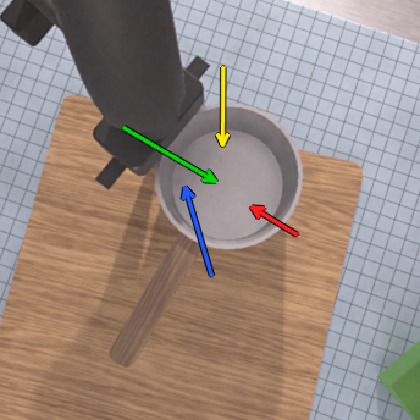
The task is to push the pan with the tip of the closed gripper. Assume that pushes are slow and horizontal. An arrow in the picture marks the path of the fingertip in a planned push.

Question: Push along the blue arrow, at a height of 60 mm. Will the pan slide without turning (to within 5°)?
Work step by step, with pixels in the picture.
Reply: The push goes from [211, 275] to [185, 188].
In the picture, it goes mostly up.
The center of mass is at [223, 188].
The push's line passes left of the center of mass.
Pushing up, left of the center of mass, turns it clockwise.
Answer: No
